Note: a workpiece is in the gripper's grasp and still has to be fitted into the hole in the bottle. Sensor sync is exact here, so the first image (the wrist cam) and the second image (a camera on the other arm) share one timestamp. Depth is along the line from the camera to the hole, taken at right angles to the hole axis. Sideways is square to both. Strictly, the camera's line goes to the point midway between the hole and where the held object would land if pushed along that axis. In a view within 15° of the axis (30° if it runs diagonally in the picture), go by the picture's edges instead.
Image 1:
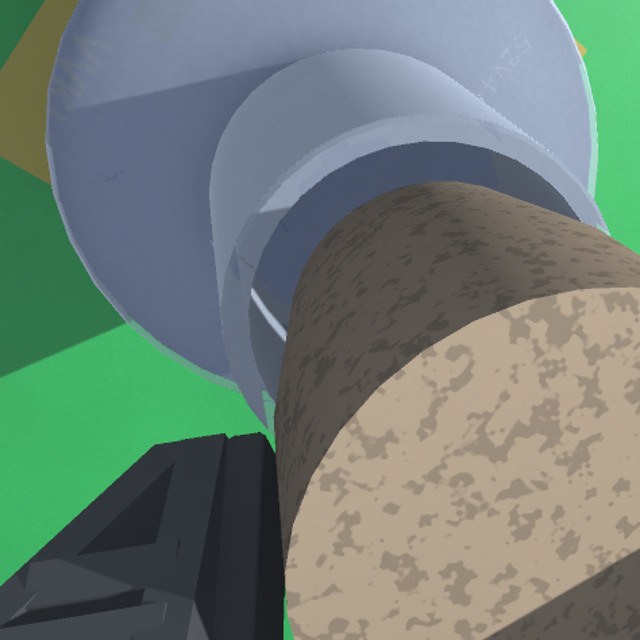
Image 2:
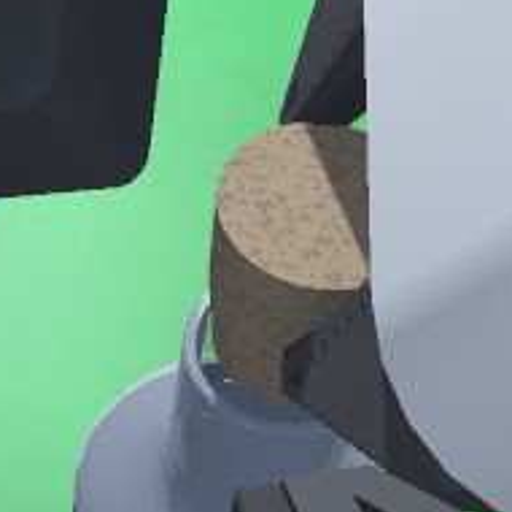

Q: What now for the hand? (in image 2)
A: It's lined up and straight, so slide it straight in.
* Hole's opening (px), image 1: (435, 318)
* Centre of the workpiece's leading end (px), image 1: (440, 324)
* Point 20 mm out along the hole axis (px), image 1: (498, 427)
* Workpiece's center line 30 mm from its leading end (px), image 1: (556, 514)
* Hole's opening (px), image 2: (284, 347)
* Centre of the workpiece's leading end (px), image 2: (285, 341)
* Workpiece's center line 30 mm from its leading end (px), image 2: (318, 221)
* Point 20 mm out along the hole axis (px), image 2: (305, 272)
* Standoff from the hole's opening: 1 mm
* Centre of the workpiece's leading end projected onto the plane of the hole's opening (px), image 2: (284, 346)
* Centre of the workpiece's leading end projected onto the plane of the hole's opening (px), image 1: (437, 318)
